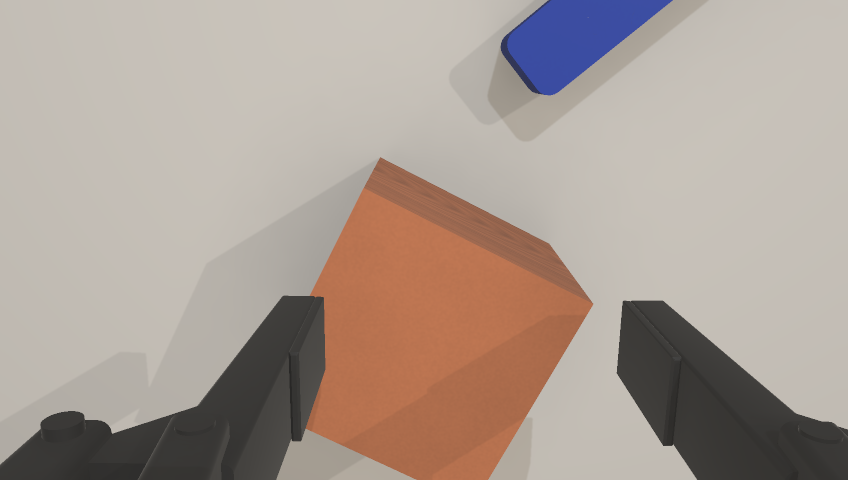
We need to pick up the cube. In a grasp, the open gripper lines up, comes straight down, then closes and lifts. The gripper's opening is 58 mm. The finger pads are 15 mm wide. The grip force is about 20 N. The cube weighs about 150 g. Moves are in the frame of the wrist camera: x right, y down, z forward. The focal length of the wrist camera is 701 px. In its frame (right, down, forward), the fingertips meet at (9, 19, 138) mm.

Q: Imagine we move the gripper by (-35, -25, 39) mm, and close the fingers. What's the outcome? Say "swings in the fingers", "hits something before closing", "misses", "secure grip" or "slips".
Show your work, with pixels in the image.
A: Open fingertips: (207, 215) and (436, 218)
Their height above the table: 24 mm
Way in: a finger hits the cube at (441, 226).
Answer: hits something before closing

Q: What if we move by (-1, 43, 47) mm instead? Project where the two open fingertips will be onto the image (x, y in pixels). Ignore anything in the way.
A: (345, 471) and (563, 474)

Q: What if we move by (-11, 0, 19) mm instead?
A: (288, 322) and (547, 325)

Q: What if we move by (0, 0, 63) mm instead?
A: (356, 303) and (557, 306)

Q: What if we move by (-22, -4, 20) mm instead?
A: (241, 305) and (499, 308)
